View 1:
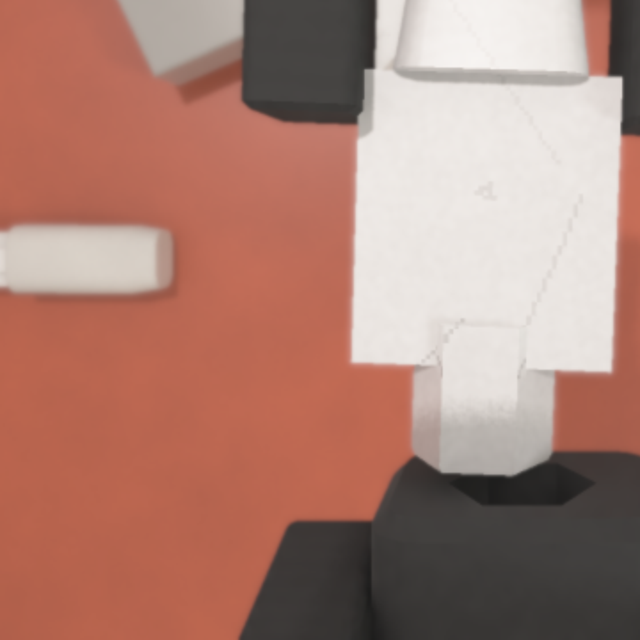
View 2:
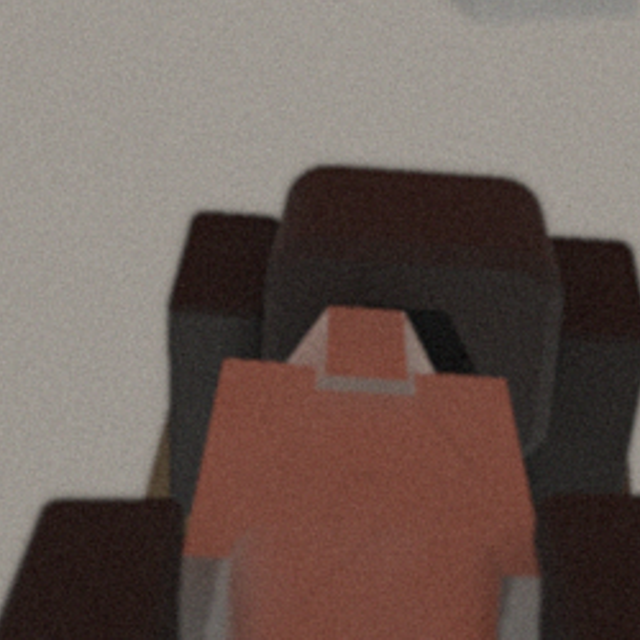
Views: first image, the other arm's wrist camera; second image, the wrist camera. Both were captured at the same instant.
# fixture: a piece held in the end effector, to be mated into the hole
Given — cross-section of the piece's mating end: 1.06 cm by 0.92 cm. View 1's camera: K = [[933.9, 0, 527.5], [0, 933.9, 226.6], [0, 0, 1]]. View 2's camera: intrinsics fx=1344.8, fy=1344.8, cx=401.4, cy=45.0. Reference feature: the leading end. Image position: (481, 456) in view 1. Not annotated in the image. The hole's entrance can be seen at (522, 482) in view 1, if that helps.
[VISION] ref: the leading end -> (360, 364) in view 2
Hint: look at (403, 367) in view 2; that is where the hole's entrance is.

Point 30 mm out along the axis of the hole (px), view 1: (522, 76)
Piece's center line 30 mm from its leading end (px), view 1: (494, 56)
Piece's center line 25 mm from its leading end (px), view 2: (360, 587)
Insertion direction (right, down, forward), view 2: [0.01, -0.27, 0.96]
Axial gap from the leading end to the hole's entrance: 2 mm
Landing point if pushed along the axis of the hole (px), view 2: (361, 353)
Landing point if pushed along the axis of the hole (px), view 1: (481, 479)
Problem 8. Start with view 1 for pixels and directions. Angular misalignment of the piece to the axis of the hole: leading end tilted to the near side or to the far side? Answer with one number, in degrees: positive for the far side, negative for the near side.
-1
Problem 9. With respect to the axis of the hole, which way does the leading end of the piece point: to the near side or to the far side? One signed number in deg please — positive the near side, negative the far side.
+1
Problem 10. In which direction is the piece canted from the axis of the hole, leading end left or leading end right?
Left
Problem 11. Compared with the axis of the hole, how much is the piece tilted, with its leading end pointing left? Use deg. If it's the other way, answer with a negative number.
+2
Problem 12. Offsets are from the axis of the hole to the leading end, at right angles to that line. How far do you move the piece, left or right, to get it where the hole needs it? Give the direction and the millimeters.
3 mm right
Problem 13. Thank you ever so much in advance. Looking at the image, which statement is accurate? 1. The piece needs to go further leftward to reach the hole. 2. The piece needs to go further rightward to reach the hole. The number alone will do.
2
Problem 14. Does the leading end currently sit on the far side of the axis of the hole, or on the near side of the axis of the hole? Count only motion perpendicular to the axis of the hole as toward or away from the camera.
Far side
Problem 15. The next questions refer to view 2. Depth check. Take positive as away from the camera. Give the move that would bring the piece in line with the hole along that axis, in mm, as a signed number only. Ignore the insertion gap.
+1
